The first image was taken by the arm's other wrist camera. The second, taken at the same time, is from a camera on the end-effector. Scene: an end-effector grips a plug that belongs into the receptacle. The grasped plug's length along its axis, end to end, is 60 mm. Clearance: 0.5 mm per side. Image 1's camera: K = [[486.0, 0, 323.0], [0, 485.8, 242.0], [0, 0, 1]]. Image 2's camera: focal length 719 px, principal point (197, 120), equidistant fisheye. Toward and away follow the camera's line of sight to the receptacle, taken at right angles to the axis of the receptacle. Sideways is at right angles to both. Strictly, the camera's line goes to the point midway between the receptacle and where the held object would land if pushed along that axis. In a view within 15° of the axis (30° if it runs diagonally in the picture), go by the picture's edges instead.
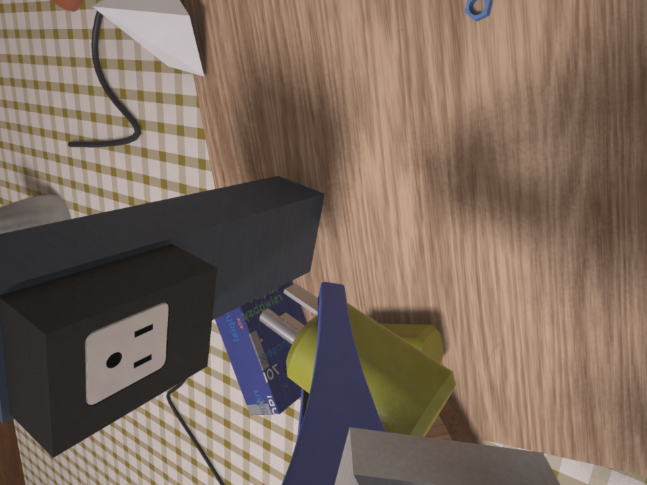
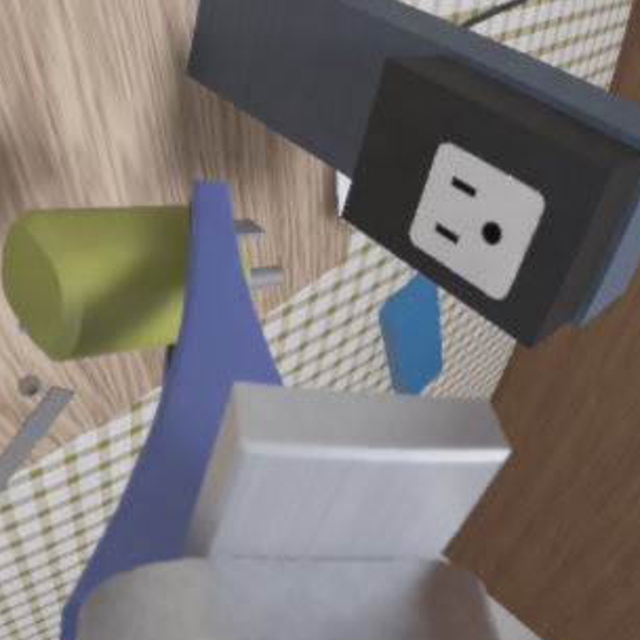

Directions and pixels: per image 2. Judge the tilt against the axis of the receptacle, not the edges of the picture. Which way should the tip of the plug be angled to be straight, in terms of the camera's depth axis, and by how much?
Toward the camera, 5°
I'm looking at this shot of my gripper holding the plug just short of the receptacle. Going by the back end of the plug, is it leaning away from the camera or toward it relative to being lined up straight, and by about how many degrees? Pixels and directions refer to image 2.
Toward the camera, 5°
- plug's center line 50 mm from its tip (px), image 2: (77, 281)
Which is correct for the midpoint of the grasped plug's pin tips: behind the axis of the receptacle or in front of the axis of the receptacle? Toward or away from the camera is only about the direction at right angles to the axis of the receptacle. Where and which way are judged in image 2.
behind
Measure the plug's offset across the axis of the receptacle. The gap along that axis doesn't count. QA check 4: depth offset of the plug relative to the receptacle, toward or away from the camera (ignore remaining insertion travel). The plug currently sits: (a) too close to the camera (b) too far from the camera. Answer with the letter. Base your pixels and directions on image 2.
b
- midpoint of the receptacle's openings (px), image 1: (130, 352)
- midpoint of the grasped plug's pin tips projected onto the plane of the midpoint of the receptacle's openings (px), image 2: (355, 233)
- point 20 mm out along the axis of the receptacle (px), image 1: (170, 382)
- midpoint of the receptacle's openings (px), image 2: (471, 221)
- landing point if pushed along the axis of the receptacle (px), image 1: (204, 269)
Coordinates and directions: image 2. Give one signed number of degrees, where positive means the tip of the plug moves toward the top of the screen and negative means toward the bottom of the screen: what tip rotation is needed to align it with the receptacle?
6
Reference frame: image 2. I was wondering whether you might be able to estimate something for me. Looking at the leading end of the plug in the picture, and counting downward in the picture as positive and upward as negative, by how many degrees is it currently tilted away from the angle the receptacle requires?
+6°
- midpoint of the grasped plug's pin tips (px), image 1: (274, 307)
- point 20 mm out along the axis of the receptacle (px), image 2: (422, 239)
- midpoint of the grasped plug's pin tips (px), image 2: (263, 261)
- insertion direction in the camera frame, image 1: [-0.81, -0.36, 0.46]
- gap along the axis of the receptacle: 33.2 mm
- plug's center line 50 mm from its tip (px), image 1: (402, 398)
